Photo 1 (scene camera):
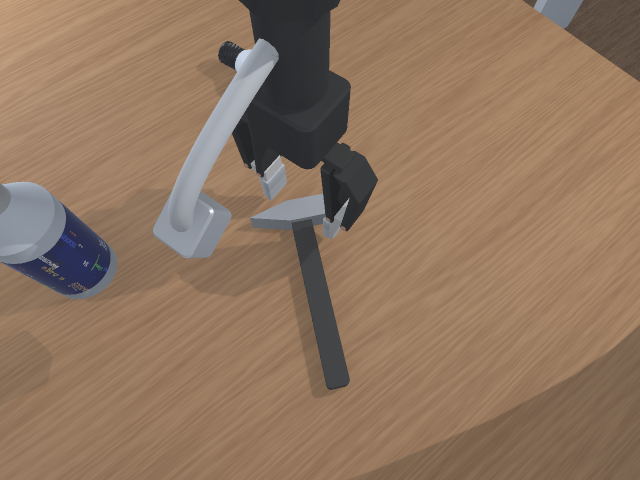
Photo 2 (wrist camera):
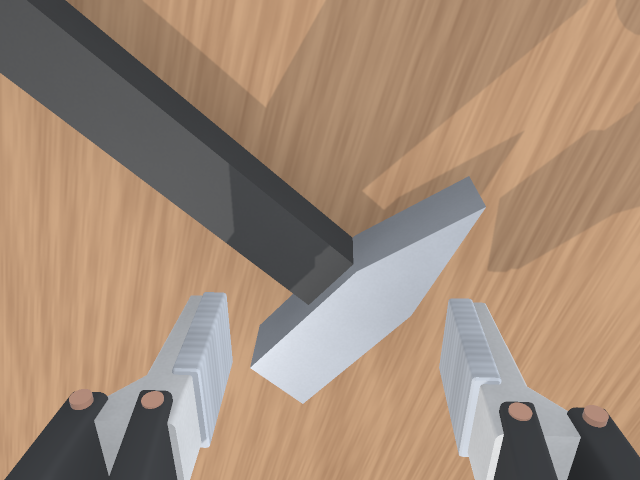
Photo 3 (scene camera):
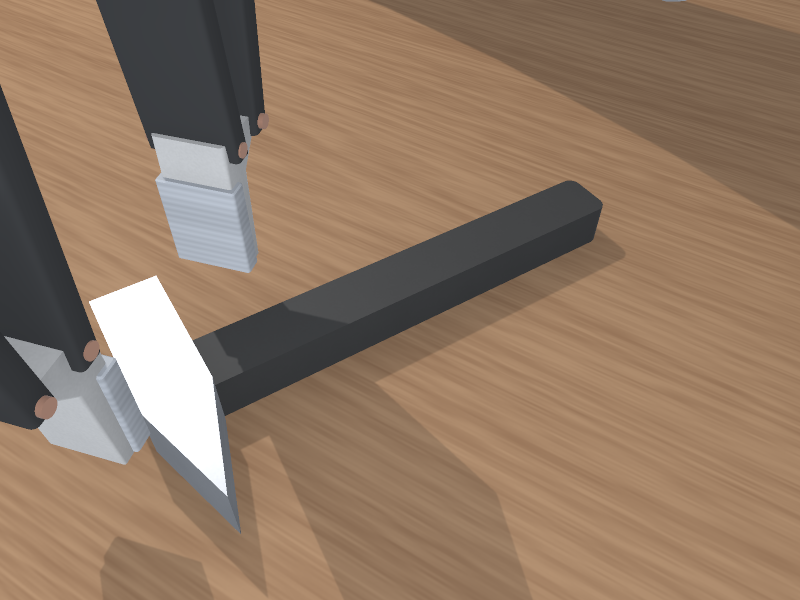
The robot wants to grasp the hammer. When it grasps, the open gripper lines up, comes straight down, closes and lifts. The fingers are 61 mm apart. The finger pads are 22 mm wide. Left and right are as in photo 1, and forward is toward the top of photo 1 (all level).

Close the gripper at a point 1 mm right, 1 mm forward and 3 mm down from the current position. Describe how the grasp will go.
The fingers miss it, and close on air.
